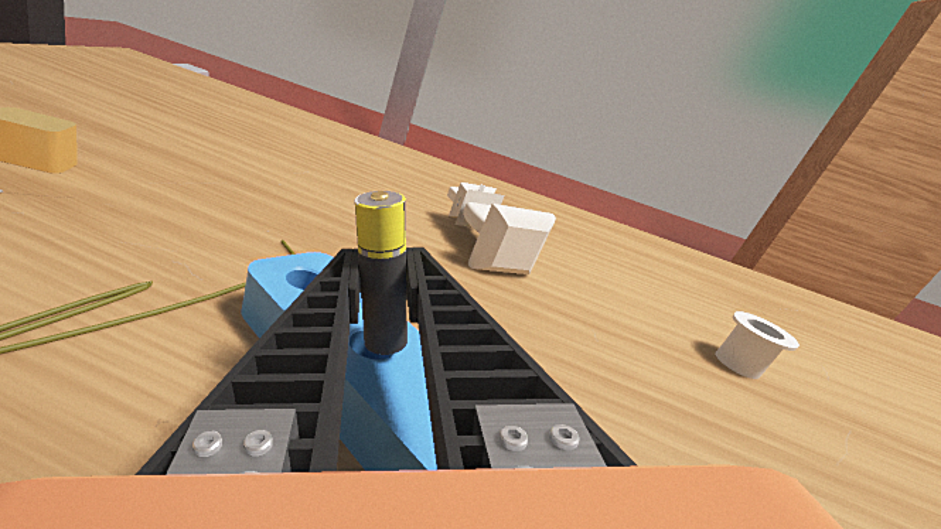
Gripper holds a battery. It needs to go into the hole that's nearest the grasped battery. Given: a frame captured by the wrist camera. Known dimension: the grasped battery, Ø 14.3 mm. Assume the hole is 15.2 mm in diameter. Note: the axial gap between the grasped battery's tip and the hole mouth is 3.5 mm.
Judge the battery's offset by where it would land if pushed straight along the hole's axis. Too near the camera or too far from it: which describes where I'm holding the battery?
Too near the camera.
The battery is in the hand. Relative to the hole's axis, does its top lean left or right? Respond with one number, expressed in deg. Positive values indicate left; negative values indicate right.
17
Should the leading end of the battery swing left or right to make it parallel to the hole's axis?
Left
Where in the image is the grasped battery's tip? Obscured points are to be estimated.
(385, 342)
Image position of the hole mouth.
(371, 342)
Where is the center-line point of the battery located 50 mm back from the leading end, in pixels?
(379, 198)
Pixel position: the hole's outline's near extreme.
(367, 356)
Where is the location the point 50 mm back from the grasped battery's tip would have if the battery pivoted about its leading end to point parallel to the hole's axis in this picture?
(432, 204)
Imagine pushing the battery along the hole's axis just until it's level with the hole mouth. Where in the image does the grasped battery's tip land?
(383, 350)
